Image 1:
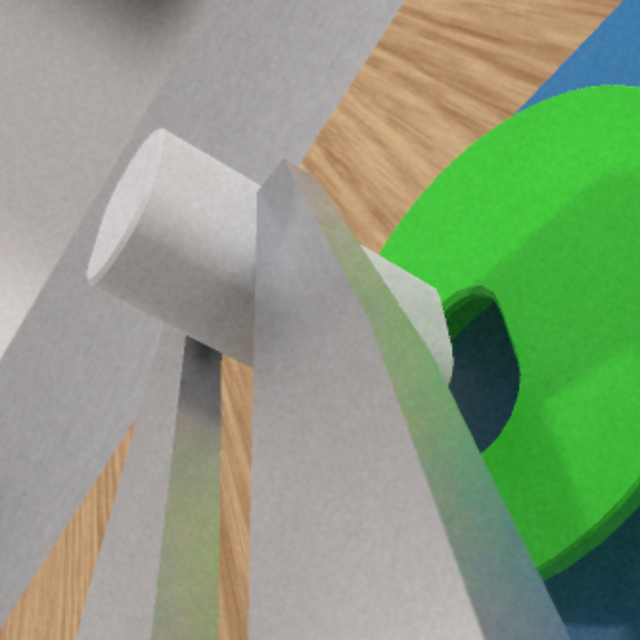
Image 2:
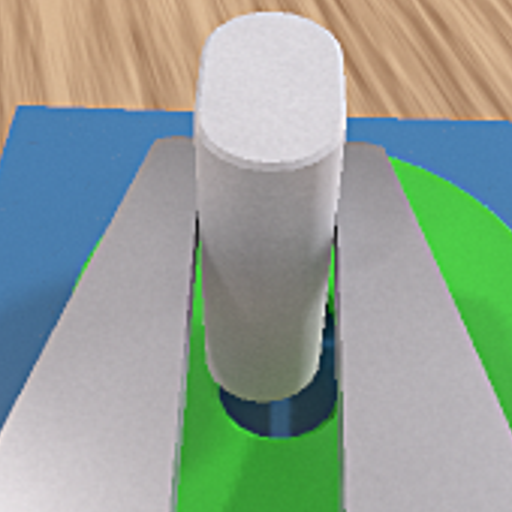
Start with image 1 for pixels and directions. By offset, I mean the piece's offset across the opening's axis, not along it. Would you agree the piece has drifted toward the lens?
No

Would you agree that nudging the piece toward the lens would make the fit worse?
No

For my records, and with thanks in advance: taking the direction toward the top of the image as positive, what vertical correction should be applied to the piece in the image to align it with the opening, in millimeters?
+2 mm
